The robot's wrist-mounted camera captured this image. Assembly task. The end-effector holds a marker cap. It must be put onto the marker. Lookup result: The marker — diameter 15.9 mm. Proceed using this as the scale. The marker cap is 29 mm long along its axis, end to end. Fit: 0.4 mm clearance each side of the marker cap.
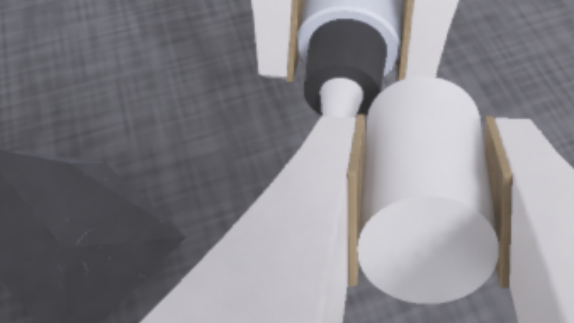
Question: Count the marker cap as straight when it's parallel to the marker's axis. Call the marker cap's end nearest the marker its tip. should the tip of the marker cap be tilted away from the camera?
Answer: no

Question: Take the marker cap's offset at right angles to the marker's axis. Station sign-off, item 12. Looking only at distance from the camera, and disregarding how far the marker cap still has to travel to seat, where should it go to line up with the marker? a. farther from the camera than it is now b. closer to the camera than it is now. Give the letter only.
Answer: a

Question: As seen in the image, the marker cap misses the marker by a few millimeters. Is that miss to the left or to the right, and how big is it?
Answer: To the right, 15 mm
